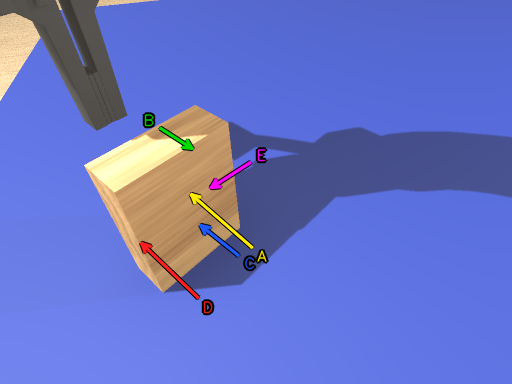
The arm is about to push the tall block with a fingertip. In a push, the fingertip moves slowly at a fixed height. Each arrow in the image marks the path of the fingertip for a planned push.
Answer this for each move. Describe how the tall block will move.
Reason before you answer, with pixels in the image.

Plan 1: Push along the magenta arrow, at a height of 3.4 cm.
Center of mass: (178, 203)
Path: (250, 162) to (211, 187)
Looking along the push, its line passes 0.2 cm right of the center of mass.
That leaves almost no lever to turn it.
Answer: It slides along with almost no turn.
